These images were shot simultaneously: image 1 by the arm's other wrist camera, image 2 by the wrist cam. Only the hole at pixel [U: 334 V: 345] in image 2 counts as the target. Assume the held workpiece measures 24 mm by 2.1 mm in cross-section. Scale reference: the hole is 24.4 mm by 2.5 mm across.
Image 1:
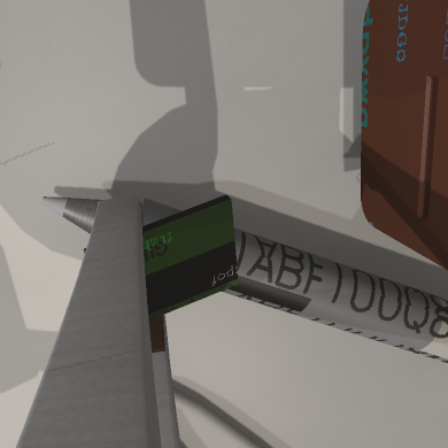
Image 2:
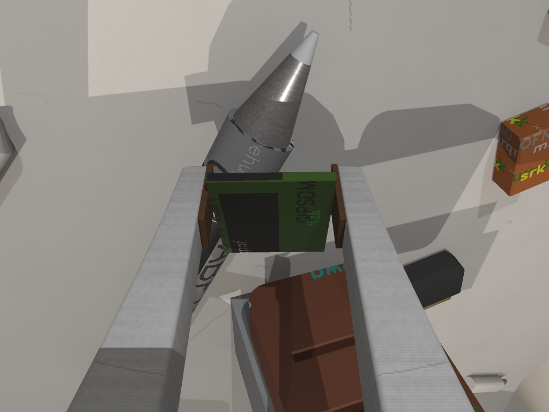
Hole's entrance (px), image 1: (427, 152)
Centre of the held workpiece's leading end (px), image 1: (233, 242)
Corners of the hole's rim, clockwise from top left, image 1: (428, 78), (437, 77), (426, 219), (418, 216)
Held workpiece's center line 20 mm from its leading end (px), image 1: (151, 274)
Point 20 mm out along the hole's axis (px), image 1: (312, 173)
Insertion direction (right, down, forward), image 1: [0.98, -0.16, -0.11]
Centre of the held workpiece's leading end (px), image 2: (274, 248)
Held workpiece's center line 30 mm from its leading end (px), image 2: (271, 182)
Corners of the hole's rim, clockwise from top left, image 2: (292, 353), (371, 329), (375, 337), (295, 361)
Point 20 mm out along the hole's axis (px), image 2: (342, 303)
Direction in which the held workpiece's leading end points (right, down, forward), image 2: [0.02, 0.49, 0.87]
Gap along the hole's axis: 34.0 mm
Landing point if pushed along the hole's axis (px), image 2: (273, 325)
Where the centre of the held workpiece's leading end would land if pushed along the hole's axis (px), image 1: (391, 215)

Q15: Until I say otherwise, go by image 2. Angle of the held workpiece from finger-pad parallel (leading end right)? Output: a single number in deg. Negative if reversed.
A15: 1

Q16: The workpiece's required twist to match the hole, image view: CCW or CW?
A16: CCW

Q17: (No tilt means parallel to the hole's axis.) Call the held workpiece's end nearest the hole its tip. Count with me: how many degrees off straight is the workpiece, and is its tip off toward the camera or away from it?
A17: 17 degrees, away from the camera.

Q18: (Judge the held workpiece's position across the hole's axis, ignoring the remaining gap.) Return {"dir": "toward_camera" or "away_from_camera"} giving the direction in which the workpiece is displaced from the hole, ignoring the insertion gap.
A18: {"dir": "away_from_camera"}

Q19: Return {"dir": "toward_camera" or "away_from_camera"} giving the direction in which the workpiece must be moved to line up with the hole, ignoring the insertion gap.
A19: {"dir": "toward_camera"}

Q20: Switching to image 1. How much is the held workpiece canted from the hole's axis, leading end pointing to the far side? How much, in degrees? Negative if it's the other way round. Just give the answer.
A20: 13

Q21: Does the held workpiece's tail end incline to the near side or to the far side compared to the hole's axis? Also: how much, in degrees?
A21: Near side, 13 degrees

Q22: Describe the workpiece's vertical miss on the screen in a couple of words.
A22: Too far down
